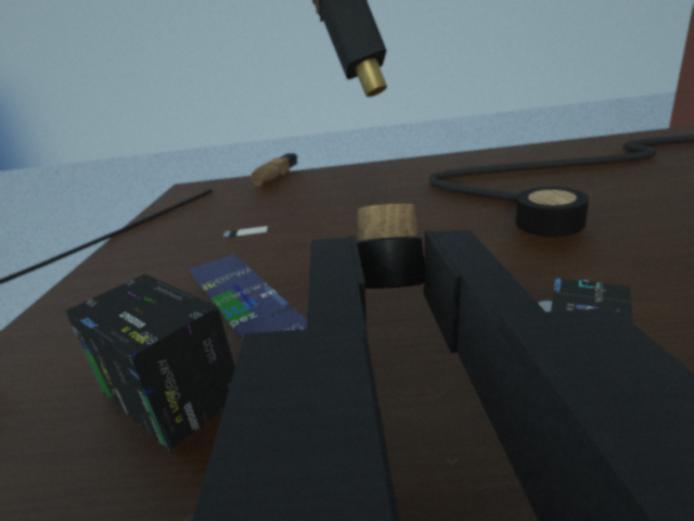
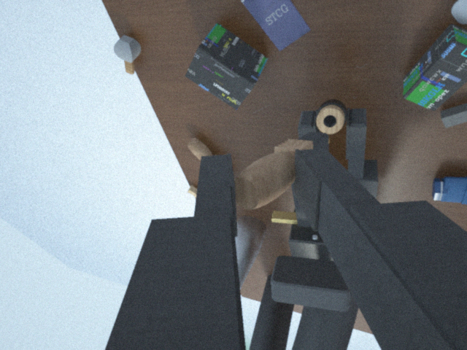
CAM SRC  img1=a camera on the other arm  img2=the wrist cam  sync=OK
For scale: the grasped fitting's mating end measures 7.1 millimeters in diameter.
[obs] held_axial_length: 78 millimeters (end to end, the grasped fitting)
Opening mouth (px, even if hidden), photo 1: (385, 207)
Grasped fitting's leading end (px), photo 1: (376, 91)
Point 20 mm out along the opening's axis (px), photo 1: (381, 141)
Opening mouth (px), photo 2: (329, 121)
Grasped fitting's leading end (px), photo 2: (324, 139)
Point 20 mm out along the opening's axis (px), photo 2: (327, 129)
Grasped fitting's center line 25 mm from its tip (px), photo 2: (304, 152)
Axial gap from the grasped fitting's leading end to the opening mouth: 34.6 mm
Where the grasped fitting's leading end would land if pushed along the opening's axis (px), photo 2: (328, 124)
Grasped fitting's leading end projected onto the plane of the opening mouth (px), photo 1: (384, 206)

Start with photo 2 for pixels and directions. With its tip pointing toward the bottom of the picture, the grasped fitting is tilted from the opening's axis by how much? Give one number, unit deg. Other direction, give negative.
-1.8

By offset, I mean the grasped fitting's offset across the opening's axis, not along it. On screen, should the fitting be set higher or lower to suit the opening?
higher

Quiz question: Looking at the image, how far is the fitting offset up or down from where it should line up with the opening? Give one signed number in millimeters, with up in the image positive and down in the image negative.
-2.1 mm

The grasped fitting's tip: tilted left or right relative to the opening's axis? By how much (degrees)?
18.0 deg right

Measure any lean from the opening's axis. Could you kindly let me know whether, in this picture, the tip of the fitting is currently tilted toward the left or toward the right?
The tip is tilted toward the right.

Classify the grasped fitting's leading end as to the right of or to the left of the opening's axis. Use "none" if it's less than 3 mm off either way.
none

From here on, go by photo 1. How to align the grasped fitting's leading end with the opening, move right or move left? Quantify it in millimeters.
0.5 mm right
